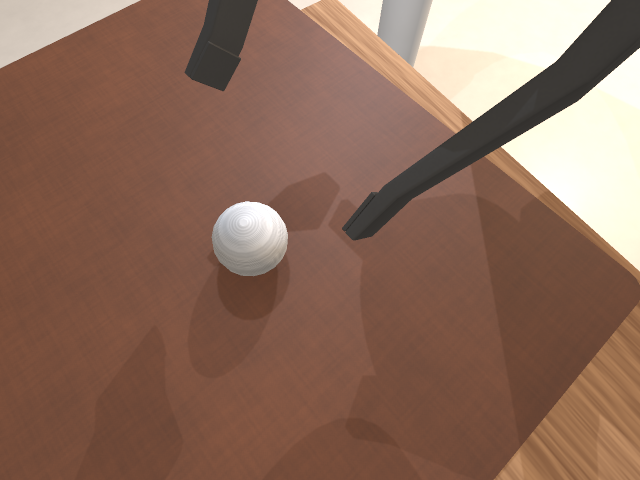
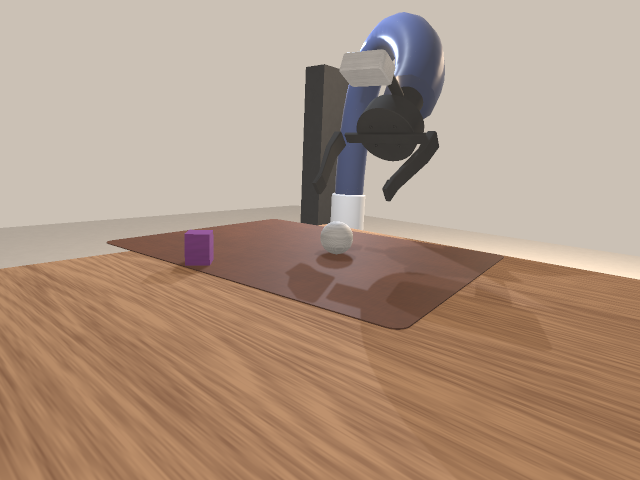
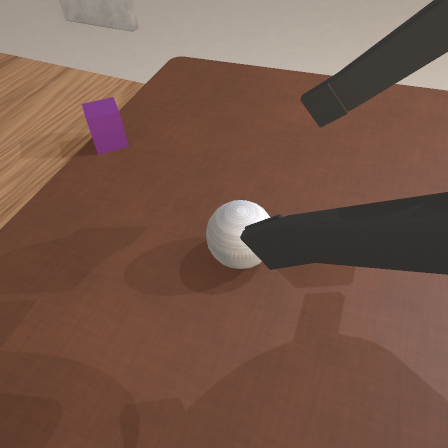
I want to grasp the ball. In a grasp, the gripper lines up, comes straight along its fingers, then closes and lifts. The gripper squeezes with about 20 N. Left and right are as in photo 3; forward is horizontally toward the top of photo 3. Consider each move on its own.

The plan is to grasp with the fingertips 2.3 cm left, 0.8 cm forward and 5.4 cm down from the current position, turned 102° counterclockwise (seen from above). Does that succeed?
Yes

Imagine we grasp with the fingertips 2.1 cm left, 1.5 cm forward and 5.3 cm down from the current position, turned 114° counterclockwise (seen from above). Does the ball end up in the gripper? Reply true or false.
true

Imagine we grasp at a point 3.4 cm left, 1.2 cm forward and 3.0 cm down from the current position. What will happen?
It slips out of the fingers as they lift.

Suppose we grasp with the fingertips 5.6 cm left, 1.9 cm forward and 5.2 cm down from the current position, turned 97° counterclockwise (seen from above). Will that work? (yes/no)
no

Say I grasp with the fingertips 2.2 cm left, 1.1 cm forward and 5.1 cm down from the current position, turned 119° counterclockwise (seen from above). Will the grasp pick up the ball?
Yes

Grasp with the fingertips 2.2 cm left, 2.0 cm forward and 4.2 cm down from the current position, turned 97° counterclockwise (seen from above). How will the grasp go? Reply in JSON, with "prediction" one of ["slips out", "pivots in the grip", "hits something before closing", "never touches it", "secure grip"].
{"prediction": "slips out"}
